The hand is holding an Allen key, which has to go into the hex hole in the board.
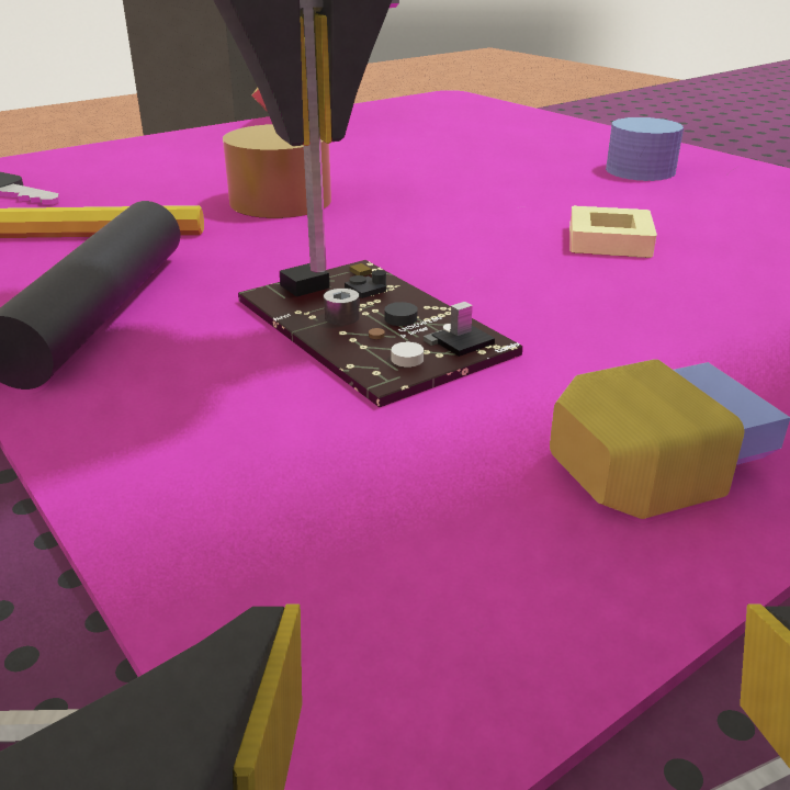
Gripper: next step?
Turn the Allen key 10° anticlockwise, as seen from its back end. Move the Allen key 5.0 mm to the right and 0.6 mm nearer to the camera. Then push it straight in.
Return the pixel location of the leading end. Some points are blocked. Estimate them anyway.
(318, 270)
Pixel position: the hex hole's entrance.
(341, 295)
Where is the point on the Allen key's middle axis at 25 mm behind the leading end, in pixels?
(313, 161)
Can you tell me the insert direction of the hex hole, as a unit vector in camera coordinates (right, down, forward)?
[0.00, 0.86, 0.51]
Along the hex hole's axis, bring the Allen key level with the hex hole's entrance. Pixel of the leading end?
(319, 295)
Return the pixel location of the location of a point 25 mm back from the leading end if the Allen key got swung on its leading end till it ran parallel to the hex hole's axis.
(313, 161)
